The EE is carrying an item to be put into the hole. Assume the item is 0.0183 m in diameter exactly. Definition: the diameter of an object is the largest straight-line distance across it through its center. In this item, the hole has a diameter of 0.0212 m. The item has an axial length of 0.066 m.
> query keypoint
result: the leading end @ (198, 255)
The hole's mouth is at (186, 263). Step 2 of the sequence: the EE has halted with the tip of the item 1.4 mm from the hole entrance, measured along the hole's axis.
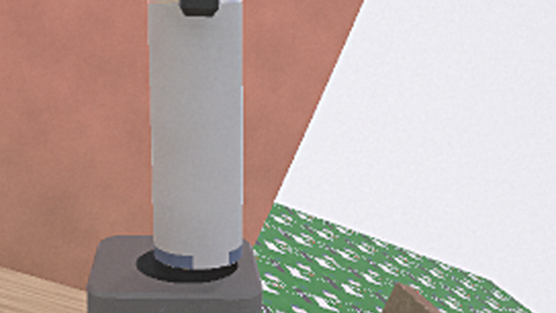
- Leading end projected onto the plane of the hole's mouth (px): (198, 261)

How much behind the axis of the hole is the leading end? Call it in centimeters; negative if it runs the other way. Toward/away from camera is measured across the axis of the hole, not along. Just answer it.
0.11
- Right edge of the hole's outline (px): (238, 264)
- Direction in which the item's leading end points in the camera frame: [0.02, 0.96, 0.27]
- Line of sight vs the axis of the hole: 68 degrees
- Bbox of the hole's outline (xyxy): [135, 245, 238, 283]
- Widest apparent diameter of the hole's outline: 102 px
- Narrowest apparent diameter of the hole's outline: 38 px
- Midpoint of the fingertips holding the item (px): (192, 12)
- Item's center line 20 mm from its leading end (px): (197, 160)

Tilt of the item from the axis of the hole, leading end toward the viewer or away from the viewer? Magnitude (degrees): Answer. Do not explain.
2 degrees toward
